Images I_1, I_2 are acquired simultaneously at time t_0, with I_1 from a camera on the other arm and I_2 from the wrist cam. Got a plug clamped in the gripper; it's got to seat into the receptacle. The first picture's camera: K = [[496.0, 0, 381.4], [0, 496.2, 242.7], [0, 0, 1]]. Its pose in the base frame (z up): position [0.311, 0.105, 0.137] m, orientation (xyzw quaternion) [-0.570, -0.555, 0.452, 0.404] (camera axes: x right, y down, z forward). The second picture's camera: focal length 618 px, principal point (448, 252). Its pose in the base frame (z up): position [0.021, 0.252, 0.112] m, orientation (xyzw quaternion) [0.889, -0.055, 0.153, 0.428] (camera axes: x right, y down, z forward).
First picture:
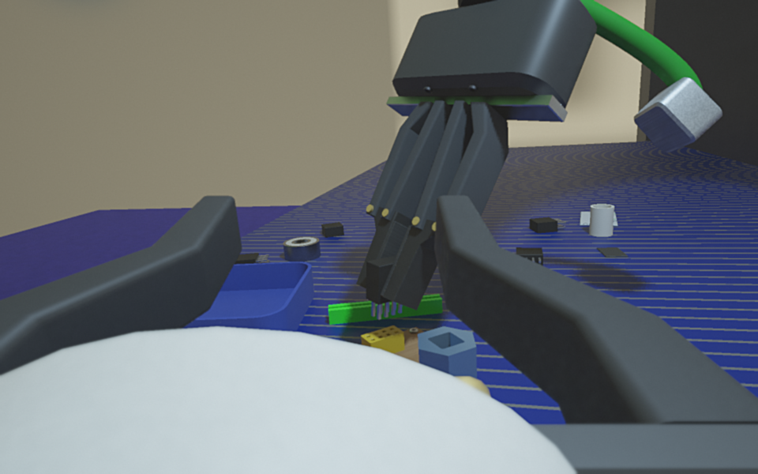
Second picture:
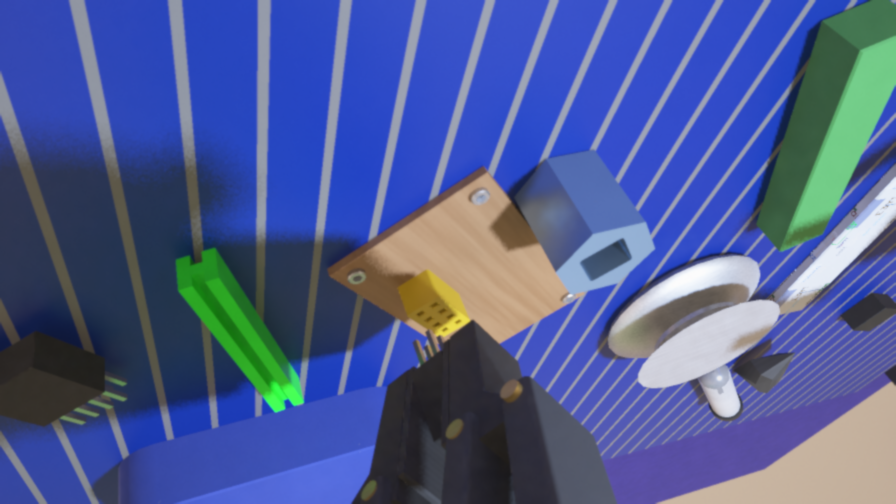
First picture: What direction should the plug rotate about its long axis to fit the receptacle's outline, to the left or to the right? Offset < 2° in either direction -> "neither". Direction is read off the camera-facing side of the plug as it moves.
Left
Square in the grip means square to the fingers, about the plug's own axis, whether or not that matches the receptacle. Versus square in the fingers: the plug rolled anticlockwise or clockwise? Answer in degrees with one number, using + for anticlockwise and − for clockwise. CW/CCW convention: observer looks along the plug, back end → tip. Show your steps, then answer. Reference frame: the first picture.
Across its tip, its midline runs from (374, 317) to (398, 310)
Square in the fingers, that would run from (374, 317) to (398, 310)
So it's rolled about 0°
=> 0
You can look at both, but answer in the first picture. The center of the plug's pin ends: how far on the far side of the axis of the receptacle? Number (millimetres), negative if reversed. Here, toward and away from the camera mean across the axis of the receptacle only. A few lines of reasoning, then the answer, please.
The first picture: tip at (386, 314), receptacle at (382, 334)
The second picture: tip at (438, 344), receptacle at (439, 318)
Let g be the gap along the axis, d the offset away from the first picture's camera, and s the offset to the right in the first picture
s ≈ 3.2 mm
In the first picture it looks 10.8 mm out along the axis: 0.9 g + 0.43 d = 10.8
In the second picture it looks -3.1 mm across the axis (right is positive): -0.99 d + 0.17 s = -3.1
Solving: g = 10.2 mm, d = 3.7 mm
=> 3.7
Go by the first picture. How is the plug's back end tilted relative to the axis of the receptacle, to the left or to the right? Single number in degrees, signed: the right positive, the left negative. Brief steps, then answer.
Tip at (386, 314)
30 mm back along its center line: (388, 263)
If it were straight, that would be at (383, 263)
The difference has a component of 4.9 px to the right
At about 1.83 px/mm, that's 4.9 / 1.83 = 2.7 mm
Its back end leans asin(2.7 / 30) = 5° that way, so its tip points to the left
=> 5
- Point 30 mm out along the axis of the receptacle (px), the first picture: (378, 283)
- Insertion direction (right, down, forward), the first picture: [0.07, 0.96, 0.26]
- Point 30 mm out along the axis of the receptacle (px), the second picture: (473, 404)
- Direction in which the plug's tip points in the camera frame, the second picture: [-0.31, -0.69, 0.66]
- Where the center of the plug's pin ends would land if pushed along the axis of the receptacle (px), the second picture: (428, 316)
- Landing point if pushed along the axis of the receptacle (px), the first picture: (387, 330)
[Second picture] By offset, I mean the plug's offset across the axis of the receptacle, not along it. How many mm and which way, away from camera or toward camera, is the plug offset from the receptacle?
3.8 mm toward the camera.
